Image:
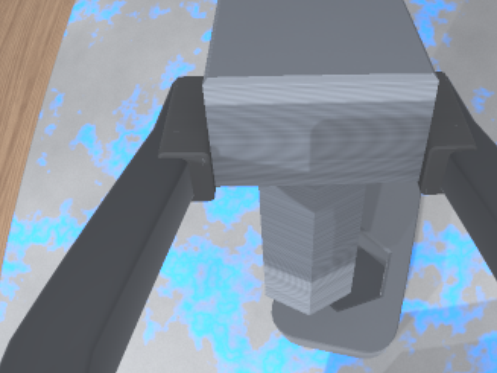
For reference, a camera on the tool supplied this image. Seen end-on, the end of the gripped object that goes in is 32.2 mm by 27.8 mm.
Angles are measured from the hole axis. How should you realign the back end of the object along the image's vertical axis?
Tilt it down

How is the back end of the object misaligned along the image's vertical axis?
Tilted up

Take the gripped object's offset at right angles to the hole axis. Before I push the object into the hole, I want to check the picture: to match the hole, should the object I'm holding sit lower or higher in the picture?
higher

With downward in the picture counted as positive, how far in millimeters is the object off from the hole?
+6.7 mm

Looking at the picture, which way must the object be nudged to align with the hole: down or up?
Up

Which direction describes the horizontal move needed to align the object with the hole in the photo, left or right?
Right

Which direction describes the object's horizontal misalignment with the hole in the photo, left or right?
Left

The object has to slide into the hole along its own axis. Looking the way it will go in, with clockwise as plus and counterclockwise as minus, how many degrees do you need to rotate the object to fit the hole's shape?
+17°

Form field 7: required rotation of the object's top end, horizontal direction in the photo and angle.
Left, 5°

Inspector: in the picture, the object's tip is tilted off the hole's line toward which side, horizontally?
Left

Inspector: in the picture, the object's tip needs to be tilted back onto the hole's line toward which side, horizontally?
Right
